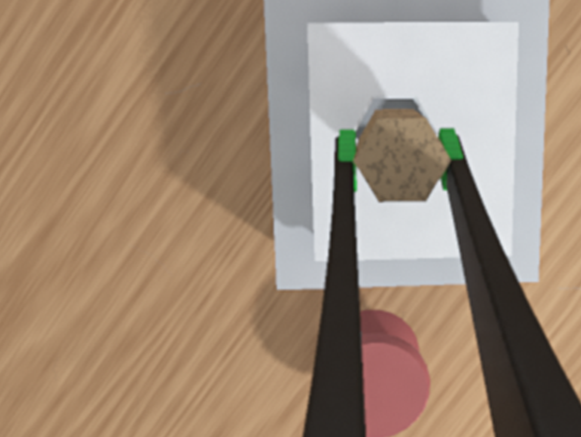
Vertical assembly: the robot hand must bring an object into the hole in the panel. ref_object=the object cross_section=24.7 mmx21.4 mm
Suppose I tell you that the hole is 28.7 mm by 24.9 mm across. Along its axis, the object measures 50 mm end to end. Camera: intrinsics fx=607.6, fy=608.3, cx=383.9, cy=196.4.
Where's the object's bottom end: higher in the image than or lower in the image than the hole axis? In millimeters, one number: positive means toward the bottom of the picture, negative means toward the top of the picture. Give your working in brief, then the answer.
Leading end at (394, 141), hole at (394, 133)
Gap along the axis ≈ 13.1 mm
Pushed straight in, it lands at (391, 137)
Its miss has a component of 4.0 px toward the bottom of the picture
Scale that way ≈ 2.82 px/mm
Offset = 4.0 / 2.82 = 1.4 mm
Final answer: +1.4
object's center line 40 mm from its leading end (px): (400, 156)
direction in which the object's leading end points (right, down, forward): [-0.03, -0.19, 0.98]
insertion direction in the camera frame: [-0.07, -0.18, 0.98]
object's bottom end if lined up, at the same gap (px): (397, 137)
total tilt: 2 degrees
